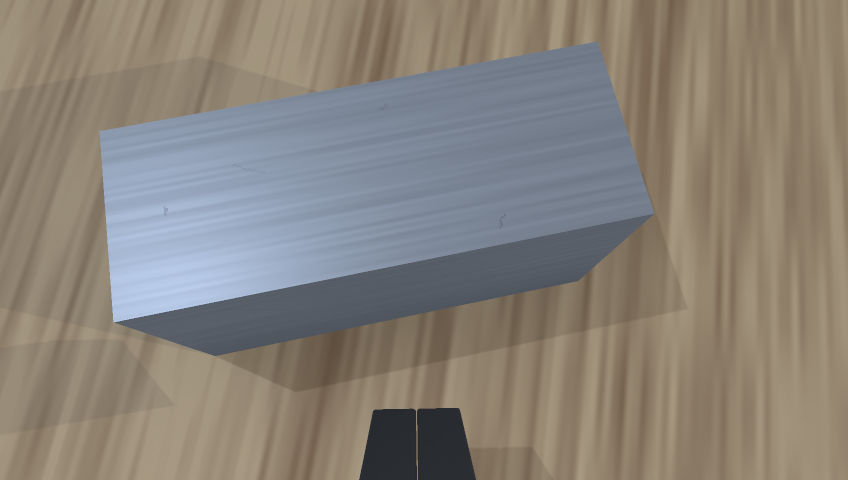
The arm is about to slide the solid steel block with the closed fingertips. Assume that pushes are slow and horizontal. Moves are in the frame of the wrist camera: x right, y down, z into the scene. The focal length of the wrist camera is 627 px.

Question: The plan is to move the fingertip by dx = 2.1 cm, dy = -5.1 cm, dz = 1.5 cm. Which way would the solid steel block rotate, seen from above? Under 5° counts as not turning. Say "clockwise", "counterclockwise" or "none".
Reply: counterclockwise
